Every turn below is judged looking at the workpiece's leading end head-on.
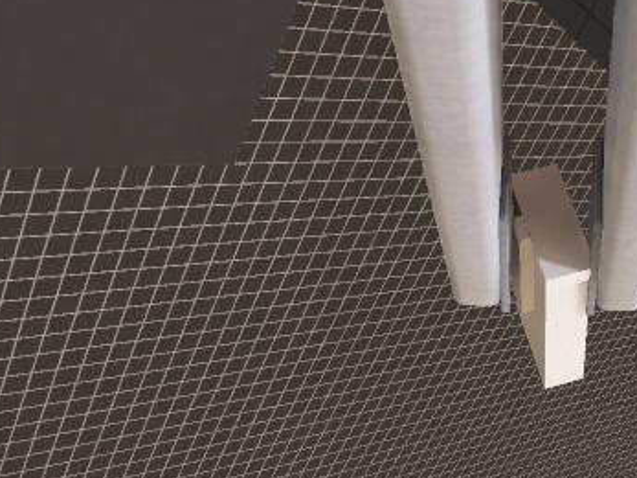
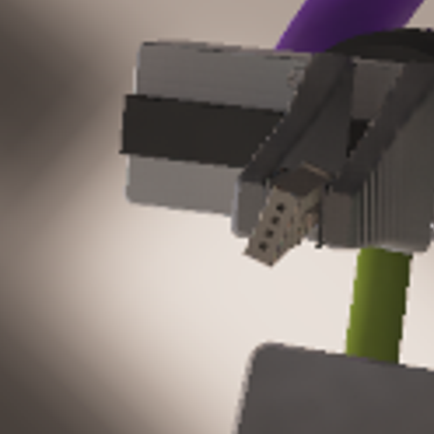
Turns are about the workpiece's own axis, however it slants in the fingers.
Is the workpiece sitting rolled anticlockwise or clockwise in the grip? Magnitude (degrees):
clockwise, 19 degrees

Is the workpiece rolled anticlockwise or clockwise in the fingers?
clockwise

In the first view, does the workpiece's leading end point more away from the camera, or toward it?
away
